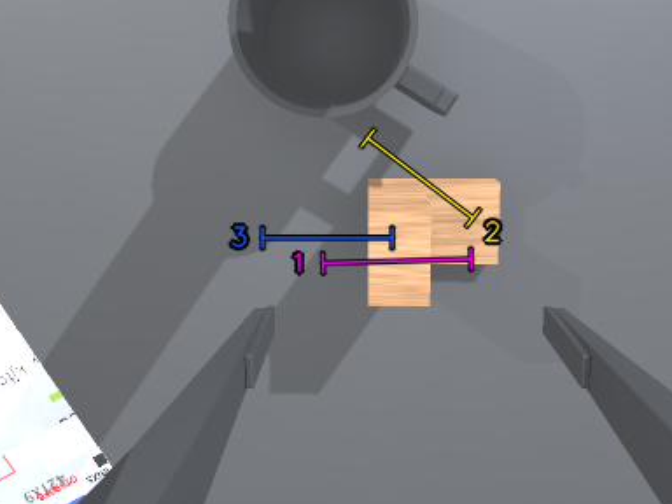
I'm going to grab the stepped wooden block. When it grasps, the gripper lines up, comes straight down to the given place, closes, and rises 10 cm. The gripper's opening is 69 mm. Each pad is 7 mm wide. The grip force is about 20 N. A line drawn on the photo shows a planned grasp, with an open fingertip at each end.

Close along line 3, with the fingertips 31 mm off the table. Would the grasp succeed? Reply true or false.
false
